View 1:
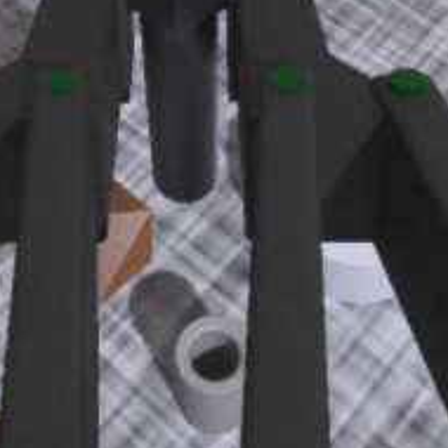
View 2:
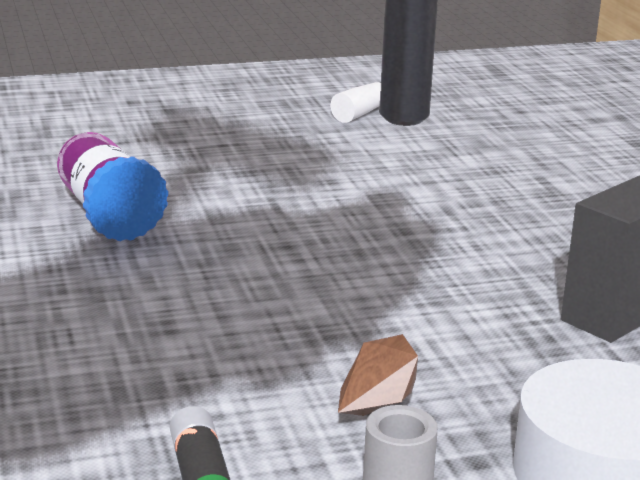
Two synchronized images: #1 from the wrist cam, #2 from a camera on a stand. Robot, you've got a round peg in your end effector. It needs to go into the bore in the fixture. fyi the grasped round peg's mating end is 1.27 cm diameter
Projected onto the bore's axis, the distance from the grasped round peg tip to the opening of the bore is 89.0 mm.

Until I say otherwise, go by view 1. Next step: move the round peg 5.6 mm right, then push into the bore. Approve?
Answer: Yes. It's already straight, so go ahead.

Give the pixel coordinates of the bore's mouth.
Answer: [214, 353]

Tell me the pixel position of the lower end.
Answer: [185, 177]

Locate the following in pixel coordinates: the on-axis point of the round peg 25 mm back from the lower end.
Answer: [182, 107]

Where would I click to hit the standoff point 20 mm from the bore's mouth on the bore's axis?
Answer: [214, 321]

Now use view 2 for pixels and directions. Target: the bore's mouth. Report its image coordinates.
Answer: [401, 424]

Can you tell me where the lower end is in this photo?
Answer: [404, 119]

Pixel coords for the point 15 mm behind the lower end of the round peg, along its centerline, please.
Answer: [407, 62]

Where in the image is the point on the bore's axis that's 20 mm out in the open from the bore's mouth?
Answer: [406, 362]

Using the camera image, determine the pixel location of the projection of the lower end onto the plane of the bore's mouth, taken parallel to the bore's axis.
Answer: [385, 416]

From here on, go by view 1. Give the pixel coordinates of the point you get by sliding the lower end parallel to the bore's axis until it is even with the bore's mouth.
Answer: [192, 351]
